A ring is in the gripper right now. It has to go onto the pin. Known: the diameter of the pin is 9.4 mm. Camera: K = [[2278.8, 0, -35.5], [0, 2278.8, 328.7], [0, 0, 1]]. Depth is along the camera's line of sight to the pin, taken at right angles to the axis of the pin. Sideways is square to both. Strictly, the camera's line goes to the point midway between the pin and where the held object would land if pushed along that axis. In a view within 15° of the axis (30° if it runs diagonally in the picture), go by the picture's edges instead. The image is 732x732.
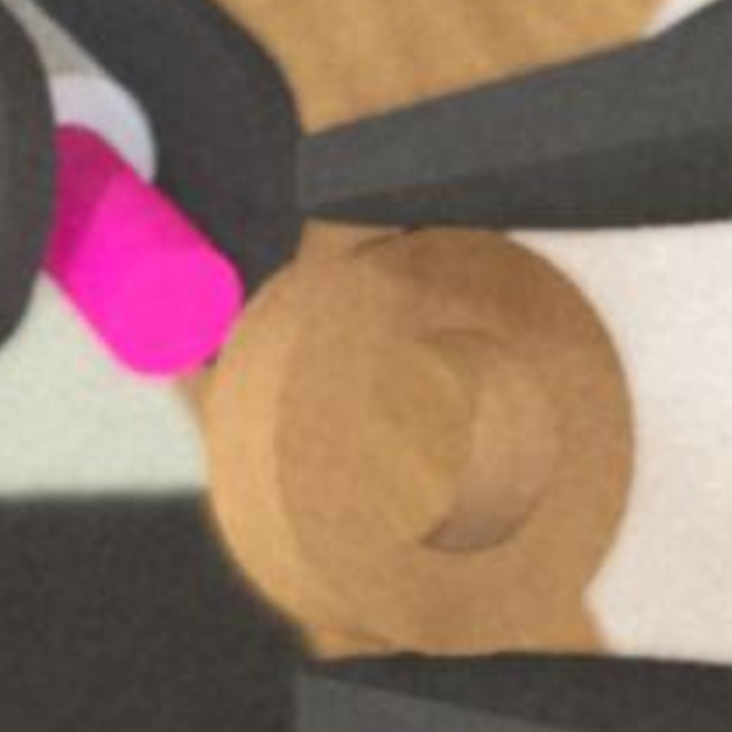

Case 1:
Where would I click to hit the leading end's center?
(379, 440)
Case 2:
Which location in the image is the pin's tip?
(173, 314)
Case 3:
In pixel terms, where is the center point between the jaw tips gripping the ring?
(416, 440)
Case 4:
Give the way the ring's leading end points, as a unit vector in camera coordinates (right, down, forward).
[-0.38, 0.04, 0.93]
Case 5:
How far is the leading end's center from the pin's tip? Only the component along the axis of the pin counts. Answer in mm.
22 mm
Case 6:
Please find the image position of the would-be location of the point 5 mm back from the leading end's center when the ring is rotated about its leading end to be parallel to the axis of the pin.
(426, 488)
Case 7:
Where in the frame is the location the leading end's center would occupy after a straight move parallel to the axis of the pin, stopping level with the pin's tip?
(206, 259)
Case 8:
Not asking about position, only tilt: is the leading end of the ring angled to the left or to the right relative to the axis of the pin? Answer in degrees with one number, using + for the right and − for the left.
-22
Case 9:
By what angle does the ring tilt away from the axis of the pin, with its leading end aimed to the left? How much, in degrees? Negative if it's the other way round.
22
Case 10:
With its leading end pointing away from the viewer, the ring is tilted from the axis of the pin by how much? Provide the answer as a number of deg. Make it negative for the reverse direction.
22
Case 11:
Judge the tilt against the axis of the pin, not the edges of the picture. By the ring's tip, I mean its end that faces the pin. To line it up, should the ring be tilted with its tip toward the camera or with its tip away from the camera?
Tilt it 22° with its tip toward the camera.
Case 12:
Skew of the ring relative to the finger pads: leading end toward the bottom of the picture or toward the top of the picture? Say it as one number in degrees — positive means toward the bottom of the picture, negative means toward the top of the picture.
0
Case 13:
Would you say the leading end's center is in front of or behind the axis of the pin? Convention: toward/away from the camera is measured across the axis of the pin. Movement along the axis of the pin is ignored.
In front
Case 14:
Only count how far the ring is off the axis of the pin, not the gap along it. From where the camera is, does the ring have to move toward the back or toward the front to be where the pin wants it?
back
